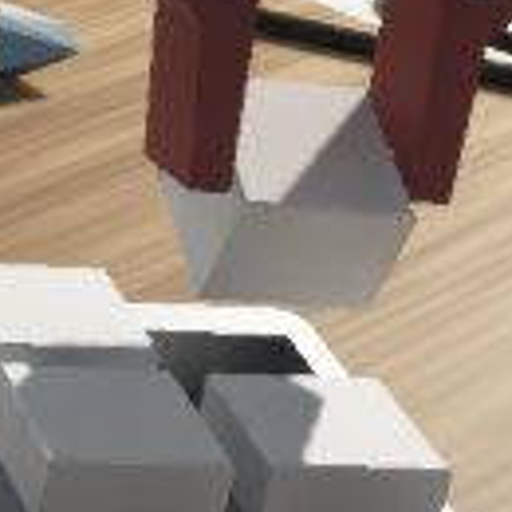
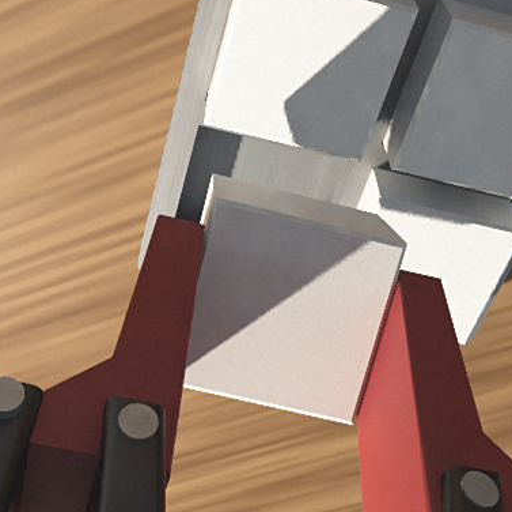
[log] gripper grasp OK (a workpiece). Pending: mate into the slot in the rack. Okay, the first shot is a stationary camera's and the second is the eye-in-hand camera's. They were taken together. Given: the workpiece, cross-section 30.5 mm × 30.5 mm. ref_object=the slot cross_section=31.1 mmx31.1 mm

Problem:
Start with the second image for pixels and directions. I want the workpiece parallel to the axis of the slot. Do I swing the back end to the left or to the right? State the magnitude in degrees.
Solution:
4° left
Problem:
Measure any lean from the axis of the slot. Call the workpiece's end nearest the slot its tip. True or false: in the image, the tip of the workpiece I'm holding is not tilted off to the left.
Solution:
False
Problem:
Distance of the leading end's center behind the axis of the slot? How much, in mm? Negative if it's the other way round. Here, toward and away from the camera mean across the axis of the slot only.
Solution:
-2
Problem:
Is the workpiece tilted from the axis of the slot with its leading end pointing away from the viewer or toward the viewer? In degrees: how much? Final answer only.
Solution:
20° away
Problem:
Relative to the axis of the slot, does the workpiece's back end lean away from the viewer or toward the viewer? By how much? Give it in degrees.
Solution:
20° toward
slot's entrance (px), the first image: (236, 373)
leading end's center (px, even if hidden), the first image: (258, 241)
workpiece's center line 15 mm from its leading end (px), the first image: (289, 179)
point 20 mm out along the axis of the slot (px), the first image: (259, 270)
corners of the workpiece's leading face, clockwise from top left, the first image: (159, 173), (315, 186), (361, 310), (199, 298)
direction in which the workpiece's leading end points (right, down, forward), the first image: [-0.21, 0.73, 0.65]
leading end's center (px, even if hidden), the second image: (273, 273)
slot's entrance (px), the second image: (253, 206)
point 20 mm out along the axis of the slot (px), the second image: (253, 261)
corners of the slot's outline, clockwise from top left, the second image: (198, 124), (346, 160), (302, 279), (166, 249)
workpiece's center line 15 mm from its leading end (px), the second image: (281, 298)
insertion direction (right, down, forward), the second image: [0.02, -0.52, 0.86]
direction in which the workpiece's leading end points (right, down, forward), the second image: [-0.04, -0.19, 0.98]
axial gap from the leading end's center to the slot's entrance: 27 mm
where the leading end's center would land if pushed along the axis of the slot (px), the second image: (271, 197)
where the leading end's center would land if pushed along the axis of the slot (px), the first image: (226, 382)
